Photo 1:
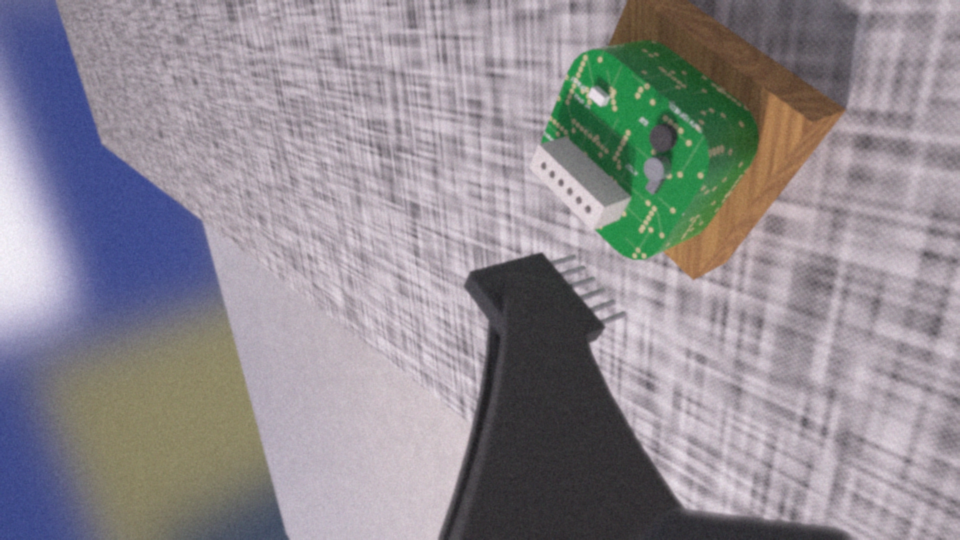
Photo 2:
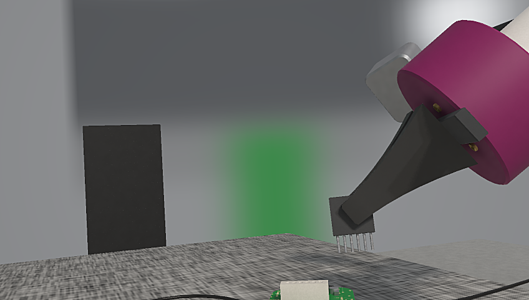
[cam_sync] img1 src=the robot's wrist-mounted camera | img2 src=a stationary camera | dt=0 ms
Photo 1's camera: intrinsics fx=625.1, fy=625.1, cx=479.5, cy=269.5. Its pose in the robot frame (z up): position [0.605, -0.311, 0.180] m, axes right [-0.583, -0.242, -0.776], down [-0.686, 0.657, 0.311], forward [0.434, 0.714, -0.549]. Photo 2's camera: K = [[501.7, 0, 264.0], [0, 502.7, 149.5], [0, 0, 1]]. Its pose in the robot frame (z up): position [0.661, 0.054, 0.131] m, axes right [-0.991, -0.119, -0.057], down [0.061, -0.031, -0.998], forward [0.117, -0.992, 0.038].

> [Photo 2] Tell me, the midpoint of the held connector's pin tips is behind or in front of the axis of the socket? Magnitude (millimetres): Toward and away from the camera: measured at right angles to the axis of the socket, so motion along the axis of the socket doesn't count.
0 mm
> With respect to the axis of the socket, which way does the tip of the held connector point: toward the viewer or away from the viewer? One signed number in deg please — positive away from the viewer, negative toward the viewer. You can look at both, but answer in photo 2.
-5
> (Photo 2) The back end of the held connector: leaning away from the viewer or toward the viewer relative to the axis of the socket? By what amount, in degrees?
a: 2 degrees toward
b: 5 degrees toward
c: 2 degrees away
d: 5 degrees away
d
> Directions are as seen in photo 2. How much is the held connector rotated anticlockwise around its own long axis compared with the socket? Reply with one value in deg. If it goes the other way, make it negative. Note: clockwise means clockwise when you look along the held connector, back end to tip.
0
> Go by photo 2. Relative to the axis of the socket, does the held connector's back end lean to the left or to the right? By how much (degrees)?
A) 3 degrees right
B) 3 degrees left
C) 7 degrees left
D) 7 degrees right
B
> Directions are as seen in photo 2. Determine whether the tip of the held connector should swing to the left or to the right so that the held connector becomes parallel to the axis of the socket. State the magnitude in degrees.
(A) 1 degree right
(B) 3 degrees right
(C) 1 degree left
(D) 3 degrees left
D
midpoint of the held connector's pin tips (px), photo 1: (598,284)
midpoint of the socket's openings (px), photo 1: (564,186)
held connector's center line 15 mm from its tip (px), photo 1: (549,301)
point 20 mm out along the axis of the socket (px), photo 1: (505,206)
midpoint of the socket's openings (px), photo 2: (304,282)
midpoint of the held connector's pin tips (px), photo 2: (356,251)
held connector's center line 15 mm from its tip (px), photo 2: (352,223)
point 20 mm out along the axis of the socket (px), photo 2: (301,244)
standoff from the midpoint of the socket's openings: 15 mm
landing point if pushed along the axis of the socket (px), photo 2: (357,280)
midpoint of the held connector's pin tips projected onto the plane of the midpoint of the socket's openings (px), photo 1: (642,263)
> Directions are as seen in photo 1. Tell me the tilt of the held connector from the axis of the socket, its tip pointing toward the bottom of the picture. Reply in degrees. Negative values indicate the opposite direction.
+5
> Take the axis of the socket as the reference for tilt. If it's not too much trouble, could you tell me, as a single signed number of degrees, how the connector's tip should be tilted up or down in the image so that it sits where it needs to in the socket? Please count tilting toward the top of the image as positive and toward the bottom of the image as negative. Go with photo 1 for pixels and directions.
+5°
